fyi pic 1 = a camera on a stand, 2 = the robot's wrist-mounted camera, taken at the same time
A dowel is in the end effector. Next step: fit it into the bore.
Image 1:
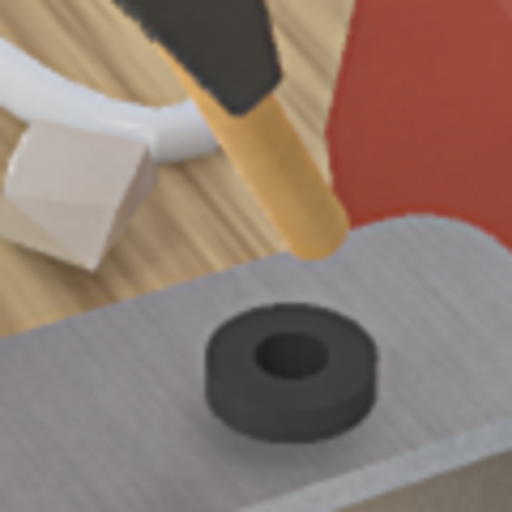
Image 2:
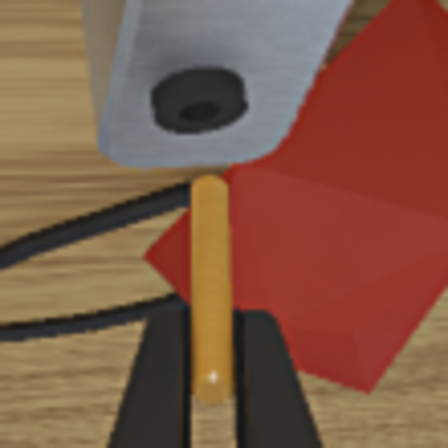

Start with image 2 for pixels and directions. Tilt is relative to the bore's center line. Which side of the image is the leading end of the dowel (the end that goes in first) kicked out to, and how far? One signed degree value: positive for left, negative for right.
-4°

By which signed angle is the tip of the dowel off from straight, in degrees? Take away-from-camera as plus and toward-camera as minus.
+30°

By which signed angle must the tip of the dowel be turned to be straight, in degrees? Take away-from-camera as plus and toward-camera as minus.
-30°

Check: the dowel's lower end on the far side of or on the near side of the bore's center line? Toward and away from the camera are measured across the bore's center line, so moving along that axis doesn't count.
far side

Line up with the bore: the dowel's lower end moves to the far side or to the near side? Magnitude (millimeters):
near side, 2 mm
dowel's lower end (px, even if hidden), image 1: (318, 234)
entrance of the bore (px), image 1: (291, 355)
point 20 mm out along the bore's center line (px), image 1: (296, 154)
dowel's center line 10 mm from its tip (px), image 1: (280, 173)
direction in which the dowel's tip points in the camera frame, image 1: [0.27, 0.45, 0.85]
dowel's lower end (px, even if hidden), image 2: (209, 188)
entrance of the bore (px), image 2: (200, 112)
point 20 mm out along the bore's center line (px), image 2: (218, 235)
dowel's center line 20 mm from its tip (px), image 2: (210, 275)
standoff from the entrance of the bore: 11 mm
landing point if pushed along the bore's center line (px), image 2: (199, 119)
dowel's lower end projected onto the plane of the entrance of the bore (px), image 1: (315, 346)
